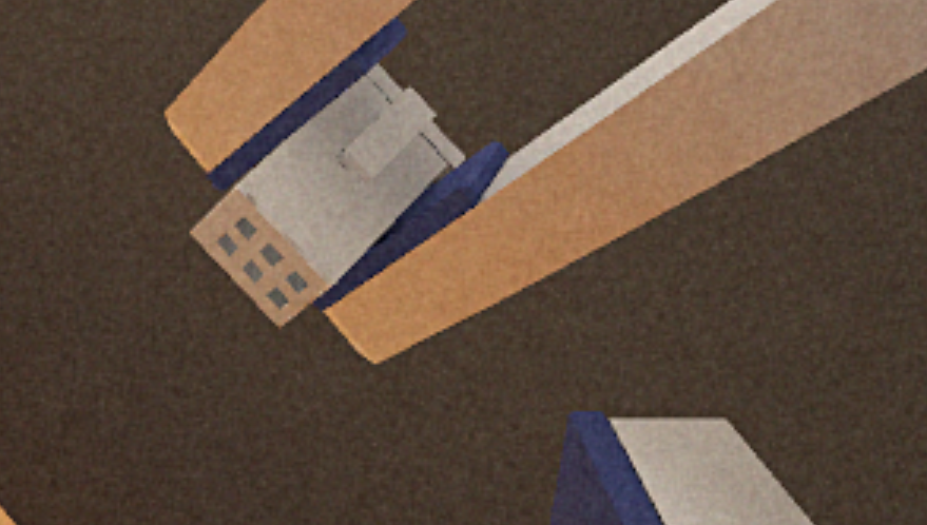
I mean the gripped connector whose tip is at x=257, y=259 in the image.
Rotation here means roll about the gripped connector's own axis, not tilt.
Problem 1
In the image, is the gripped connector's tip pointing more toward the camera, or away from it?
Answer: Toward
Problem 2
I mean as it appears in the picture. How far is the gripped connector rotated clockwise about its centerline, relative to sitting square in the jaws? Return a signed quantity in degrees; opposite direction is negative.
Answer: -4.6
